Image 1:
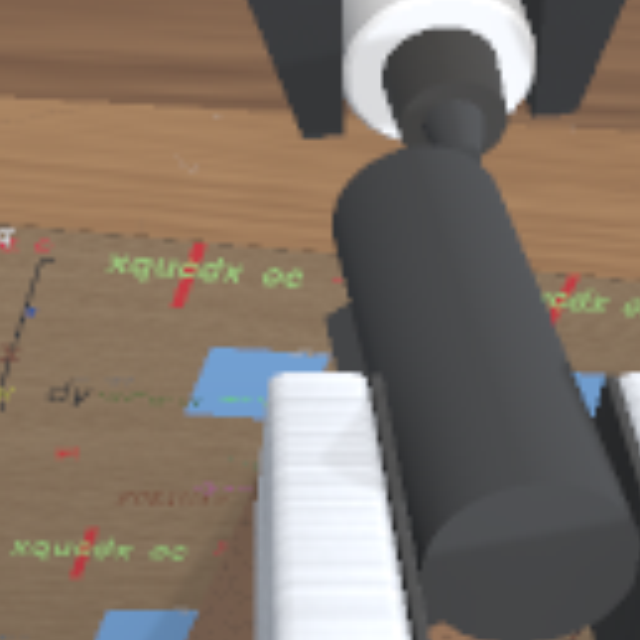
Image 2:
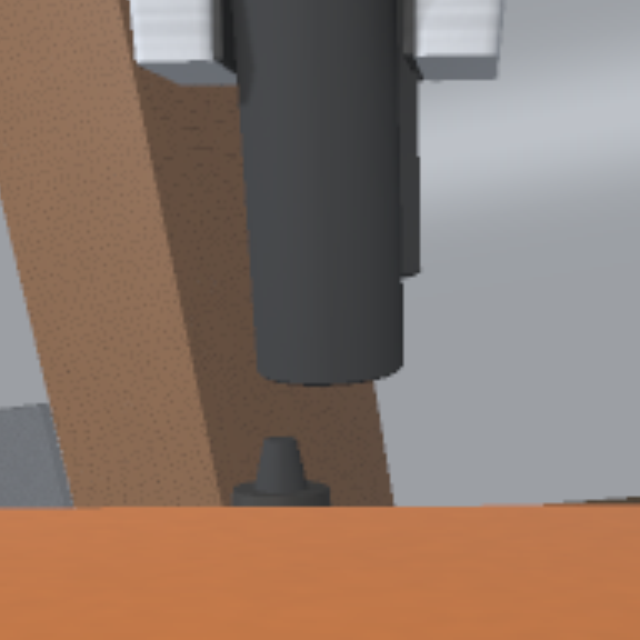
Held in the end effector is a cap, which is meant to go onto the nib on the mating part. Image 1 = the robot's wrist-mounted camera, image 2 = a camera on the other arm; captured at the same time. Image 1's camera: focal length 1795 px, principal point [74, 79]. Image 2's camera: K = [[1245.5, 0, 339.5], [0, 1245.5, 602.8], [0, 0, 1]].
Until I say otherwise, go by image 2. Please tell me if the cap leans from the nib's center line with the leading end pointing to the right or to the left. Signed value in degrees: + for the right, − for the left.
2.4
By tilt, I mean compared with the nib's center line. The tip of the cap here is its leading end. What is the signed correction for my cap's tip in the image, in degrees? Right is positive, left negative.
-2.4°
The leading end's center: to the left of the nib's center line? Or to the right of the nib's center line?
right
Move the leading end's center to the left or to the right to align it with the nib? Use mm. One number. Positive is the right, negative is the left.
-5
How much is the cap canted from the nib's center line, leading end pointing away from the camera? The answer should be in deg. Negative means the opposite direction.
7.5
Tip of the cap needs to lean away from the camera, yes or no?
No
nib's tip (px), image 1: [462, 159]
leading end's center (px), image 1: [416, 216]
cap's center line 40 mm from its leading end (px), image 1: [522, 540]
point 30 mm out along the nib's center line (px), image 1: [527, 405]
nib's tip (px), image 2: [280, 439]
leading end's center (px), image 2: [330, 368]
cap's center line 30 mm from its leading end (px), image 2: [316, 52]
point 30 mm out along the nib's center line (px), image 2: [275, 135]
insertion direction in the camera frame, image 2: [0.00, 0.96, 0.28]
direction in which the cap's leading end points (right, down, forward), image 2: [0.04, 0.92, 0.40]
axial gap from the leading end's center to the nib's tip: 7 mm
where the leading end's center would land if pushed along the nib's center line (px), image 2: [331, 439]
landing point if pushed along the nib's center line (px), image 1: [404, 163]
